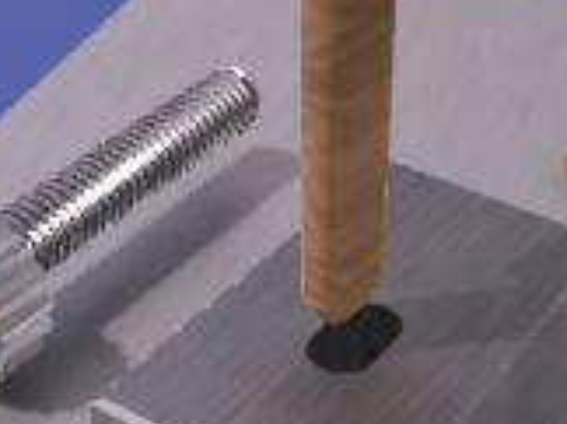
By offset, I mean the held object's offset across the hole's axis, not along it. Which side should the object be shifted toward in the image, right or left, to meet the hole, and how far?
Right, 2.0 mm
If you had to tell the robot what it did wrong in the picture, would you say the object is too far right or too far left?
I'd say it's too far left.
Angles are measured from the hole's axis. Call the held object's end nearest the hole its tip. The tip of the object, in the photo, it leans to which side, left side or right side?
right
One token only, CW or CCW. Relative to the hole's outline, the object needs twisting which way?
CCW
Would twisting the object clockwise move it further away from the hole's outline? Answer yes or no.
Yes
